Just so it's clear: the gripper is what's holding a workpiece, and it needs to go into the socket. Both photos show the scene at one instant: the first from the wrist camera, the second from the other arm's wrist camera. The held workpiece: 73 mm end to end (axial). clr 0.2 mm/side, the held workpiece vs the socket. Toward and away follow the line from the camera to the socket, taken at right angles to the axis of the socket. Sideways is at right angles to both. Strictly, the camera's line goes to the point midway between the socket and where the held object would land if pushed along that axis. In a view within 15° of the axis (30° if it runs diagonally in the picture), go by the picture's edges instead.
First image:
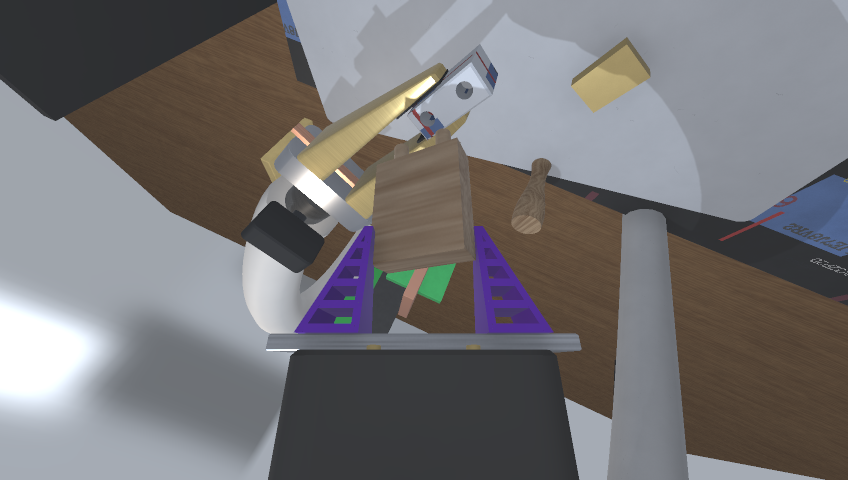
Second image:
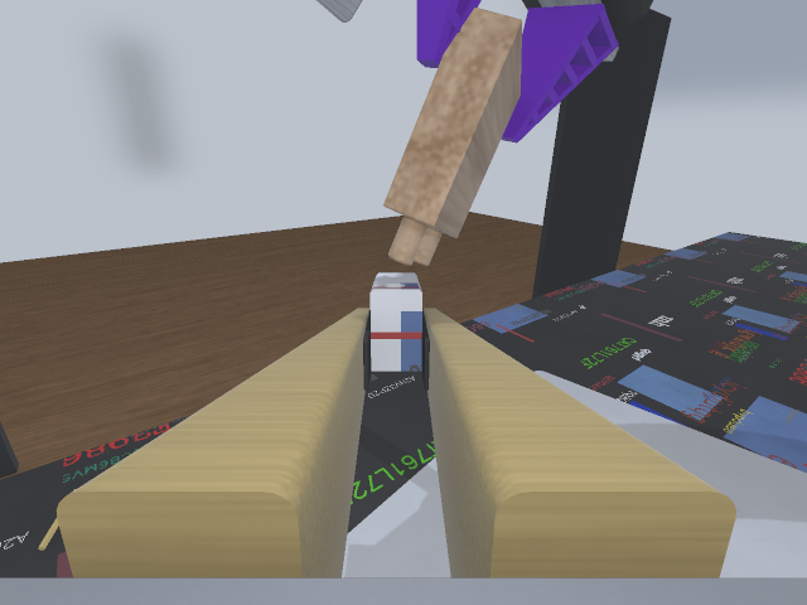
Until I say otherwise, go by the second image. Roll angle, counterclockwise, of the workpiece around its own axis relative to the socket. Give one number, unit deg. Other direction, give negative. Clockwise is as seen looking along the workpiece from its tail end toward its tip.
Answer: -18

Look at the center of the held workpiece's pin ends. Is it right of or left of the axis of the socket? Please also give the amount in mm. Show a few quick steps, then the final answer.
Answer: Tip at (409, 261), socket at (393, 280)
Gap along the axis ≈ 9.6 mm
Pushed straight in, it lands at (409, 288)
Its miss has a component of 15.4 px right
Scale that way ≈ 2.58 px/mm
Offset = 15.4 / 2.58 = 6.0 mm
Answer: right, 6.0 mm

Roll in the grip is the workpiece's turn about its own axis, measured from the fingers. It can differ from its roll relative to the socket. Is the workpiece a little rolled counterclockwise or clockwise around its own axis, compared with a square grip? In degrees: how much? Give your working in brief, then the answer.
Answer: Across its tip, its midline runs from (399, 257) to (419, 266)
Square in the fingers, that would run from (401, 257) to (417, 265)
So it's rolled about 26° counterclockwise
Answer: counterclockwise, 26°

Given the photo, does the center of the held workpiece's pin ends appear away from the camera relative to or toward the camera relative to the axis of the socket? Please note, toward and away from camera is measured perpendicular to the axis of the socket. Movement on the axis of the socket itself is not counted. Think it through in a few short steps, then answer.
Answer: The second image: tip at (409, 261), socket at (393, 280)
The first image: tip at (421, 140), socket at (444, 105)
Let g be the gap along the axis, d the offset away from the second image's camera, and s the offset to the right in the second image
s ≈ 6.0 mm
In the second image it looks 6.6 mm out along the axis: 0.99 g + 0.16 d = 6.6
In the first image it looks 22.0 mm out along the axis: 0.45 g - 0.81 d + 0.37 s = 22.0
Solving: g = 9.7 mm, d = -19.0 mm
Answer: toward

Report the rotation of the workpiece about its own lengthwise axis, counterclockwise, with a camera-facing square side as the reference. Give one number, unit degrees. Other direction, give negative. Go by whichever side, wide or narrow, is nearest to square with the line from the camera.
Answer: -14

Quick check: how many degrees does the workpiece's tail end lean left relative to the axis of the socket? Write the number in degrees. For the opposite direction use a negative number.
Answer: -23

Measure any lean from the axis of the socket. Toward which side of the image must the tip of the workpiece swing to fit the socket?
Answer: Right
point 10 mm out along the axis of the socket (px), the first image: (440, 113)
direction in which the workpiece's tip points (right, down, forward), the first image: [0.00, -0.91, 0.42]
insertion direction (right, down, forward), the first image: [0.27, -0.72, 0.64]
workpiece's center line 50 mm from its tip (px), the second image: (467, 124)
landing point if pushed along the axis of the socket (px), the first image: (426, 132)
